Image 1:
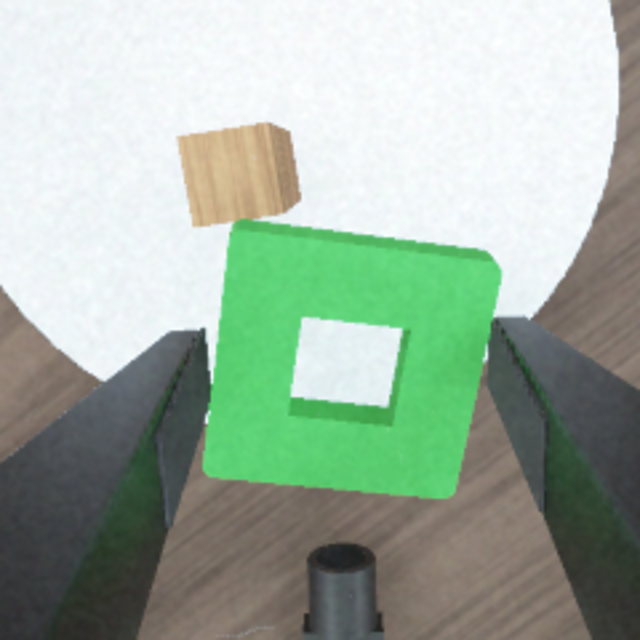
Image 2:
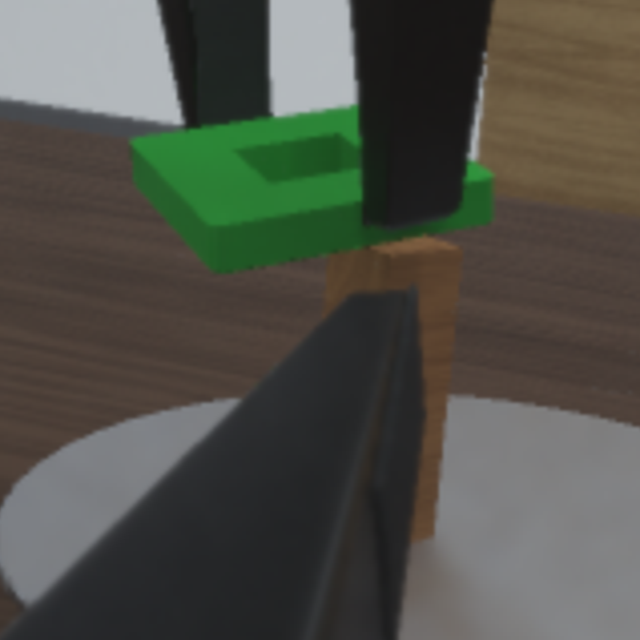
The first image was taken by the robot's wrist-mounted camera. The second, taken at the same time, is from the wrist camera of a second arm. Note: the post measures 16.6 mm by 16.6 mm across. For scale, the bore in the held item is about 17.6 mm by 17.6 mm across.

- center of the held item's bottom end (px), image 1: [345, 355]
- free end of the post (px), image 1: [230, 175]
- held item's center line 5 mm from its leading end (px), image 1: [347, 367]
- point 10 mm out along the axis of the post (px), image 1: [221, 176]
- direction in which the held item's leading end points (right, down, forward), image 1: [-0.07, -0.34, 0.94]
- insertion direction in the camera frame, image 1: [0.01, -0.15, 0.99]
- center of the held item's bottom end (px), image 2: [308, 201]
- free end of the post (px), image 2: [396, 241]
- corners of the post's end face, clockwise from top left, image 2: [329, 234], [401, 228], [463, 247], [391, 255]
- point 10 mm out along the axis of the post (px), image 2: [401, 185]
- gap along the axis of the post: 12.0 mm
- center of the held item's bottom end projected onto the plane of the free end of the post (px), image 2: [302, 278]
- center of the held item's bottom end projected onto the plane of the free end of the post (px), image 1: [346, 340]

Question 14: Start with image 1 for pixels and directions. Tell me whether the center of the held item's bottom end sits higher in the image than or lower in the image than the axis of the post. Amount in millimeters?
lower, 30.1 mm

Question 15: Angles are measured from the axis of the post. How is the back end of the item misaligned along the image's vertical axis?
Tilted down

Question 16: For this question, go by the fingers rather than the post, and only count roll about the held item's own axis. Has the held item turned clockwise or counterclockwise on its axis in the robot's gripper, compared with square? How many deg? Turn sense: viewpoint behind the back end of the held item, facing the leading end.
clockwise, 11.0°

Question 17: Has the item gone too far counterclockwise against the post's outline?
No

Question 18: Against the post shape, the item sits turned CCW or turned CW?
CW

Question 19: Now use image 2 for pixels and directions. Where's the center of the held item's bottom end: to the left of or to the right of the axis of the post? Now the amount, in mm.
left, 14.8 mm

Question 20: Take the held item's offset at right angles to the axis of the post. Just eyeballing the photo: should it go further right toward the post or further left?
It should go further right.

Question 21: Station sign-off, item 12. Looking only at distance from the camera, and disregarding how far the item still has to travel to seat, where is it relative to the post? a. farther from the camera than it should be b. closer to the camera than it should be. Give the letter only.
b
